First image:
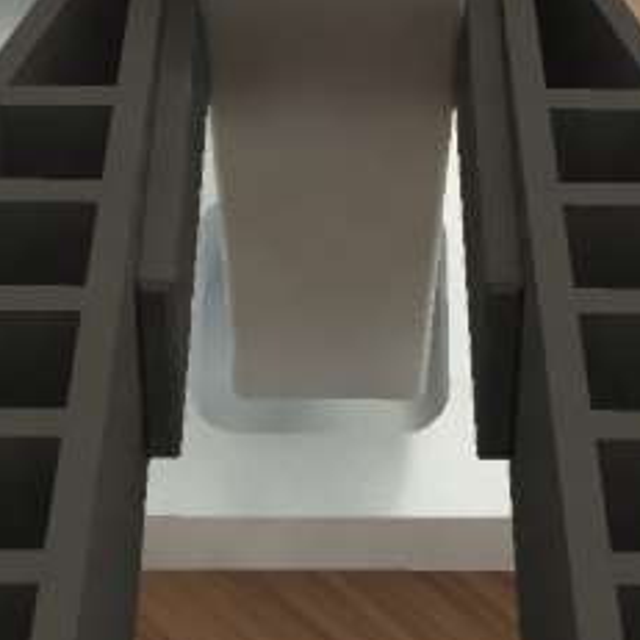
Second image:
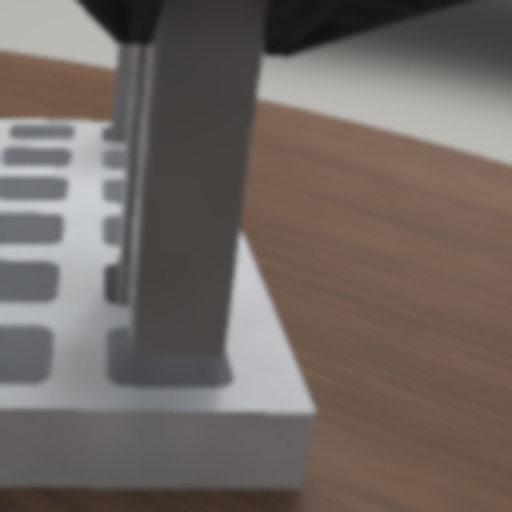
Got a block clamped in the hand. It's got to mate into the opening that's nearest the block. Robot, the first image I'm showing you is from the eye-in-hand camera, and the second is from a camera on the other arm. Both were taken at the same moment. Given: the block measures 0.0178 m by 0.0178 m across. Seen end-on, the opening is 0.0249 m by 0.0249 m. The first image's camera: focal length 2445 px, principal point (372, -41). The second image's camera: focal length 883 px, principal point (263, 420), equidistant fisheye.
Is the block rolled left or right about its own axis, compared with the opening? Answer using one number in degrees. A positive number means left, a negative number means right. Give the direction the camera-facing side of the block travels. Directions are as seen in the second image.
0
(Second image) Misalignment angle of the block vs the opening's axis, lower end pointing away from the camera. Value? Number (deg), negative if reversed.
0
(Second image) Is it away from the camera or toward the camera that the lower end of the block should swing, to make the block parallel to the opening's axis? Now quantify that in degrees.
0°
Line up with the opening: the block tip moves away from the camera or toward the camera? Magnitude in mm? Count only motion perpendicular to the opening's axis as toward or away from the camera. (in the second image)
Away, 2 mm
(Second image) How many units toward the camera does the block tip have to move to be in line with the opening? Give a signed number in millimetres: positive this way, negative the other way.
-2
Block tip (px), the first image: (330, 309)
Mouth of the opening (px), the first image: (320, 310)
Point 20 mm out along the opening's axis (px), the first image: (320, 227)
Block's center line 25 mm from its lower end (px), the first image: (330, 200)
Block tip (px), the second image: (175, 333)
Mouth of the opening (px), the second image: (167, 356)
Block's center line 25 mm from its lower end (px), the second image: (186, 211)
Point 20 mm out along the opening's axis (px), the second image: (175, 263)
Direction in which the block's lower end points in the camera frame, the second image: [-0.13, 0.84, 0.53]
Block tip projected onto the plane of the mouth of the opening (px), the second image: (172, 362)
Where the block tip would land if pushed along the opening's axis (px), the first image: (329, 334)
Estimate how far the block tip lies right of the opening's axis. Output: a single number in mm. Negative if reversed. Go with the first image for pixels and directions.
1
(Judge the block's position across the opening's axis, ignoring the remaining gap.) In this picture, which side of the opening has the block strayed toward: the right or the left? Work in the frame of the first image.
It has strayed toward the right.
